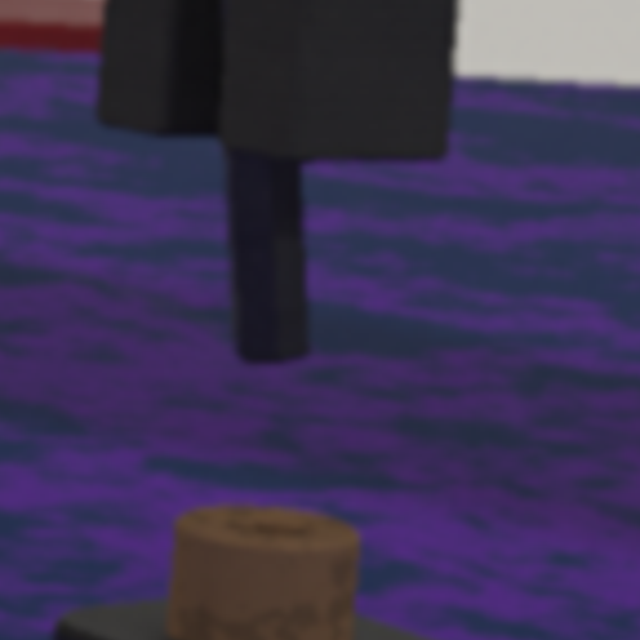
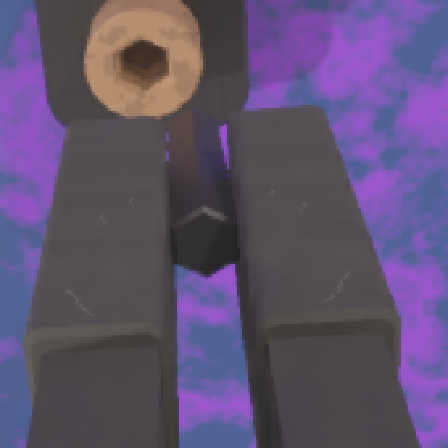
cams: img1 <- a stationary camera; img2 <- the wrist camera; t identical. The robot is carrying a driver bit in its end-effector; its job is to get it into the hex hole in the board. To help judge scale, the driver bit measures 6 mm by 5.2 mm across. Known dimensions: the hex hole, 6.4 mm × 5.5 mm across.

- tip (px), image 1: (271, 356)
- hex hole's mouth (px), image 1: (267, 523)
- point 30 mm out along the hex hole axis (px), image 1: (300, 107)
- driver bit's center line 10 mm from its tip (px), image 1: (265, 222)
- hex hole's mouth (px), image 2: (143, 66)
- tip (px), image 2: (192, 133)
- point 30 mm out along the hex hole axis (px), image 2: (138, 190)
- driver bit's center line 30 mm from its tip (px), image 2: (205, 241)
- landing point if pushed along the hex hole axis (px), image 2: (190, 92)
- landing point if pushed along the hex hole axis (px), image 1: (259, 506)
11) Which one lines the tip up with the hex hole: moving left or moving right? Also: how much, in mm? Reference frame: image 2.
left, 5.2 mm
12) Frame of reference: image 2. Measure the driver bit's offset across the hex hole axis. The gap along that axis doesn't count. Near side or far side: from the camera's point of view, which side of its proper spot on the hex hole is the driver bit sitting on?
Far side
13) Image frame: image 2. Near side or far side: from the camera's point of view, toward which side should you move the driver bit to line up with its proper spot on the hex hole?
Near side
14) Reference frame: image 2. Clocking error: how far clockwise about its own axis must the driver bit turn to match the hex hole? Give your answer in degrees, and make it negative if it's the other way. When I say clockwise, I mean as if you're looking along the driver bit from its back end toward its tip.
0
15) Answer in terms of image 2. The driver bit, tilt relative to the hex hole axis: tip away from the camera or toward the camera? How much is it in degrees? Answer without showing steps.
away, 9°
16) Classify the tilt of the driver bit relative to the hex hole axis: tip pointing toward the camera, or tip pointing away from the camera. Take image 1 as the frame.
away
